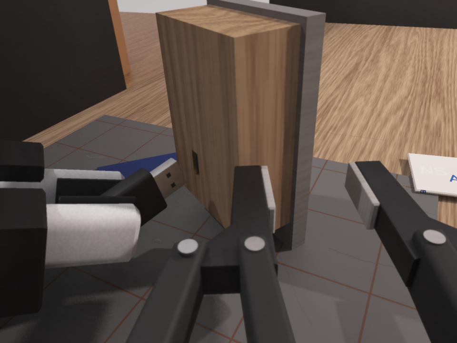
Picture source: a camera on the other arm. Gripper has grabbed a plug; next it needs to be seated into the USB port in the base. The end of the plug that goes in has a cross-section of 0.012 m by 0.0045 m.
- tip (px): (179, 170)
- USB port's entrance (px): (195, 164)
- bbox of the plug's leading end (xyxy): [171, 157, 186, 183]
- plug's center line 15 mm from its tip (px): (149, 191)
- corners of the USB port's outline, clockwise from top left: (191, 149), (197, 154), (200, 179), (194, 174)
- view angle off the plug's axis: 73°
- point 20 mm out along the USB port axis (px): (150, 180)
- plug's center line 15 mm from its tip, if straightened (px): (144, 182)
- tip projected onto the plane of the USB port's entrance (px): (195, 164)

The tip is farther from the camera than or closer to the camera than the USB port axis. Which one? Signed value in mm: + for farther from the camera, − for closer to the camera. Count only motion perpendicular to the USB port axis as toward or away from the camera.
0

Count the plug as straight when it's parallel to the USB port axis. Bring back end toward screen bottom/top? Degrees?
Toward screen top, 15°

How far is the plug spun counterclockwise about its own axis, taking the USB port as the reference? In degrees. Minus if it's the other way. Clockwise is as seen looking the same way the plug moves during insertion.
3
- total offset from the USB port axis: 0 mm
